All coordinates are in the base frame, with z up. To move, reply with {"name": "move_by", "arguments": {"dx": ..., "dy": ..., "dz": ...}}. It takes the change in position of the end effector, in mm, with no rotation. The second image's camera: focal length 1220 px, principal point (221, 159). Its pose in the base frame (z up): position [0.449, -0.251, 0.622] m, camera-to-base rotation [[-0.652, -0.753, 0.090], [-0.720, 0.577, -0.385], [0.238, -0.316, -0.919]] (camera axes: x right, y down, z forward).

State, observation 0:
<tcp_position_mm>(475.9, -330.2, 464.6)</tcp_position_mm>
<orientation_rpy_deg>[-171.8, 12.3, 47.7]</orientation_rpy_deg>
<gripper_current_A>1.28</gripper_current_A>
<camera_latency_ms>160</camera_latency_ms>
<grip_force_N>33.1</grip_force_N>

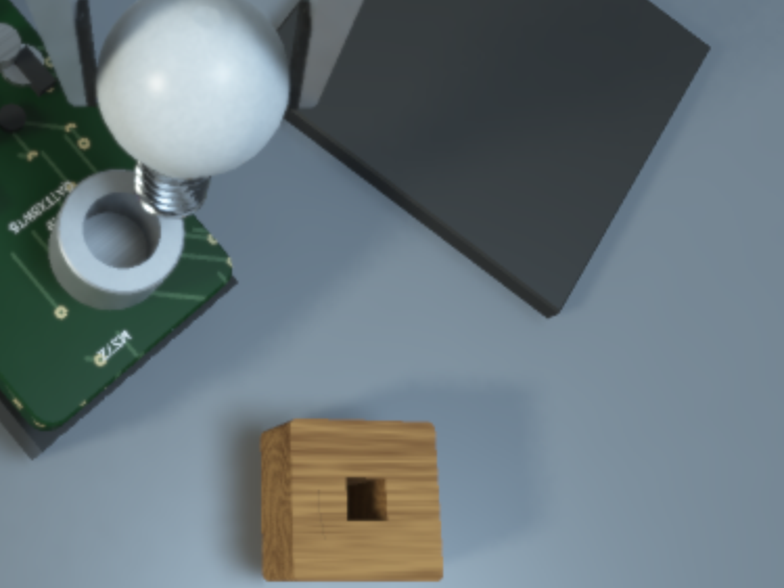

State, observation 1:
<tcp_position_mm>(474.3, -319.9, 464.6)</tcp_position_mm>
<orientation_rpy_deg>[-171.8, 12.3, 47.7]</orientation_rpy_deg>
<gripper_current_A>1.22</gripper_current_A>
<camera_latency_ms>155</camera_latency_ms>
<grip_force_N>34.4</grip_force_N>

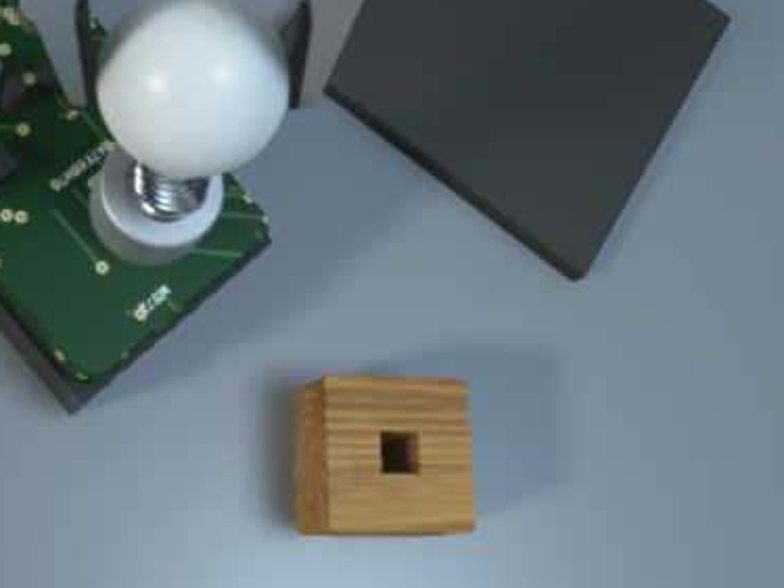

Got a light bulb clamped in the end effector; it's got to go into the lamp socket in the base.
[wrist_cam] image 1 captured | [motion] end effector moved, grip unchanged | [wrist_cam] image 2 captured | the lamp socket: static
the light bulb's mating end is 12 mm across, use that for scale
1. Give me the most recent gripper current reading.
1.22 A

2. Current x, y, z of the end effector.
(474.3, -319.9, 464.6)

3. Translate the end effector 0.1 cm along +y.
{"name": "move_by", "arguments": {"dx": 0.0, "dy": 1.0, "dz": 0.0}}
